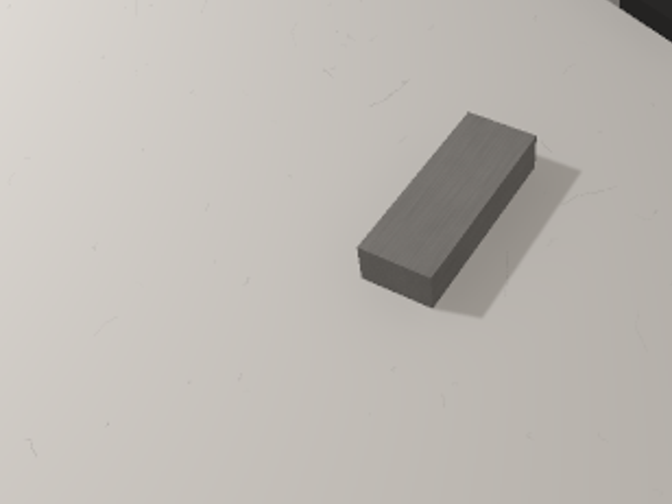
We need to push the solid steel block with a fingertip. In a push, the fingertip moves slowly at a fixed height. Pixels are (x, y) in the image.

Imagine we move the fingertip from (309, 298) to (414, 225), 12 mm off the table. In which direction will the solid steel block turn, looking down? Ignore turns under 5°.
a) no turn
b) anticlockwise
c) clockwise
a

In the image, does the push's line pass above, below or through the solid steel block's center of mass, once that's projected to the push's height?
Through it

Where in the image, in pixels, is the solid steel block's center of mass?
(451, 204)

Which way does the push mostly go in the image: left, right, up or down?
right
